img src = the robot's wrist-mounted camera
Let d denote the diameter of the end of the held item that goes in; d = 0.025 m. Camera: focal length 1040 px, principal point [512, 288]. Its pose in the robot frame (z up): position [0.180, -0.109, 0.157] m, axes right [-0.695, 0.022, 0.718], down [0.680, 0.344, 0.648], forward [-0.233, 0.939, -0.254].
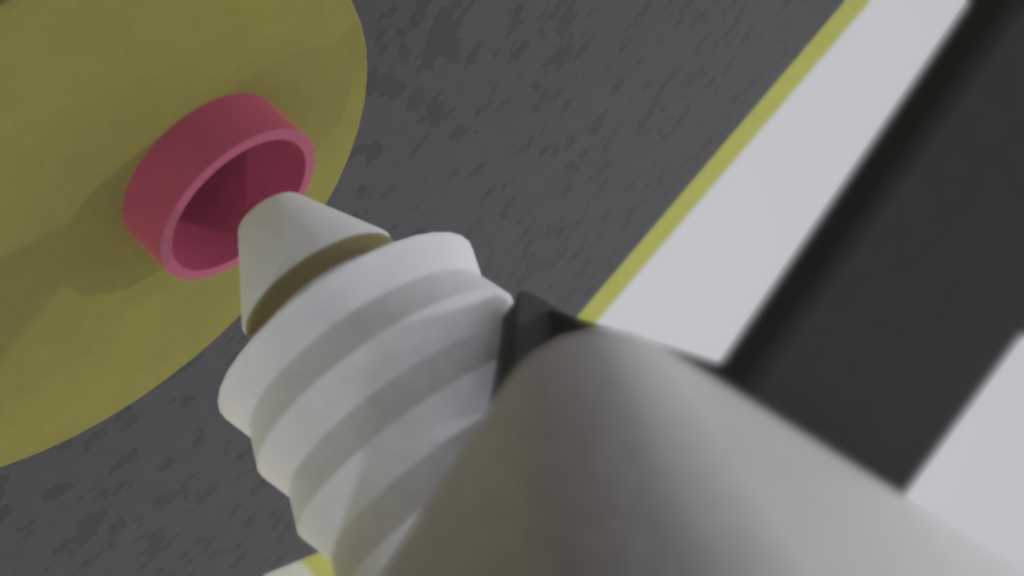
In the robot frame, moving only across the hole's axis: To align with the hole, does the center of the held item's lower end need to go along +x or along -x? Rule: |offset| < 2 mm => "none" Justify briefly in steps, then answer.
Move down in the image ≈ 1.9 mm, along [0.99, 0.12, 0.00]
Move farther from the camera ≈ 8.0 mm, along [-0.12, 0.99, 0.00]
x: 1.9 × 0.99 + 8.0 × -0.12 = 0.9 mm
Answer: none
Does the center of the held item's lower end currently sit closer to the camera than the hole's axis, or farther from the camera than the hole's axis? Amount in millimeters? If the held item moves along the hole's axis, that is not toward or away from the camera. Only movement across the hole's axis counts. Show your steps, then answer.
Tip at [271, 217], hole at [241, 206]
Gap along the axis ≈ 9.0 mm
Pushed straight in, it lands at [231, 180]
Its miss has a component of 25.9 px closer to the camera
Scale that way ≈ 3.22 px/mm
Offset = 25.9 / 3.22 = 8.0 mm
Answer: 8.0 mm closer
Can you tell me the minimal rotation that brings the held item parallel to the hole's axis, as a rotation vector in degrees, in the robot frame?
[-1, -10, 0]
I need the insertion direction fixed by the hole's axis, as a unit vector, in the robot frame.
[0.00, 0.00, -1.00]
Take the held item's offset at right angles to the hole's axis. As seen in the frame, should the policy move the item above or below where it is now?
Below
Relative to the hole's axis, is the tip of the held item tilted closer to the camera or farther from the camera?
Farther
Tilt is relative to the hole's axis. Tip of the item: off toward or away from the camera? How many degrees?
Away, 2°
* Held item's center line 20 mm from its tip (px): [343, 319]
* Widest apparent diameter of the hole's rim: 168 px
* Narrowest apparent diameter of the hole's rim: 81 px
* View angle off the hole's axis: 62°
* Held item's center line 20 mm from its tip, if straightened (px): [362, 305]
